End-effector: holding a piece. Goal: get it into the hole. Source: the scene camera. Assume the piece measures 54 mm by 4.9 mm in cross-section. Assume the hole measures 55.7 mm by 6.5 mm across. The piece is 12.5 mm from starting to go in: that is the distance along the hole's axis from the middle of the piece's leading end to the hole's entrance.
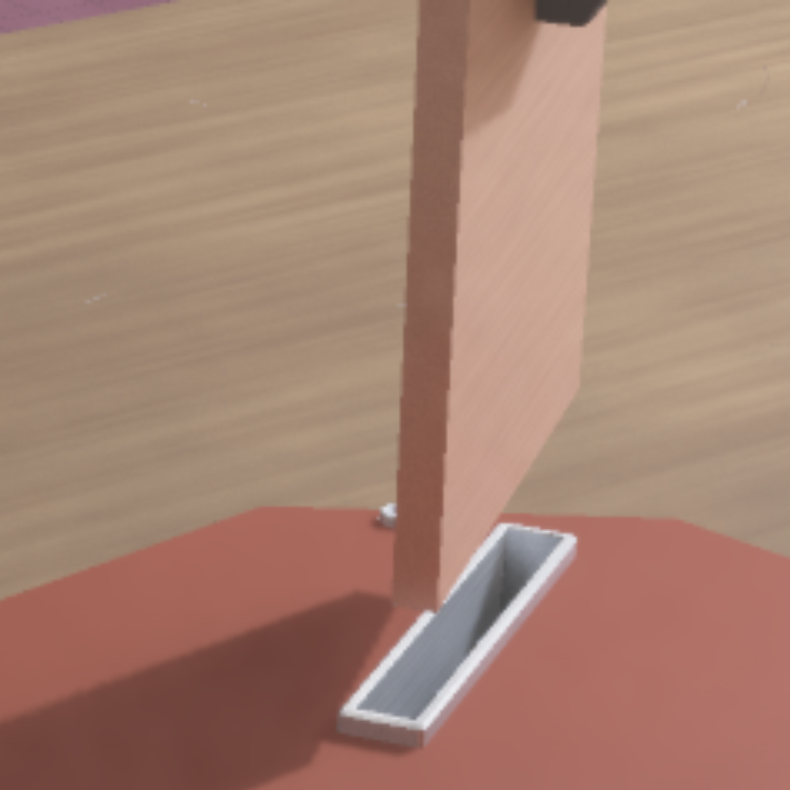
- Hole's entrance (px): [463, 618]
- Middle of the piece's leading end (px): [489, 493]
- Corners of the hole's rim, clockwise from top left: [507, 526], [563, 536], [415, 719], [354, 707]
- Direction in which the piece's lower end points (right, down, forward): [0.03, 0.82, 0.57]
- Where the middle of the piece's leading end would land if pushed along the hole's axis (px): [478, 601]
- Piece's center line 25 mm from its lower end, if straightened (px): [511, 269]
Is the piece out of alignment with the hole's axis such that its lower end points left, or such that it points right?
Right
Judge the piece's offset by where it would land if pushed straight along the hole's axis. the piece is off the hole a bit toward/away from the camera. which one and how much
away, 5 mm
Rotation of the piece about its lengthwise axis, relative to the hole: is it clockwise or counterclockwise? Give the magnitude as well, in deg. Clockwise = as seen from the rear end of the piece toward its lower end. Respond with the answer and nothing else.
1° counterclockwise
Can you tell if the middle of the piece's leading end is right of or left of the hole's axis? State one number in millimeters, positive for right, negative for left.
+1
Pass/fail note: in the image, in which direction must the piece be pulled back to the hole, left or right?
Left
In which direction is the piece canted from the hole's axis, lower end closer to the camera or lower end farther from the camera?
Farther
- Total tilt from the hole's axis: 7°
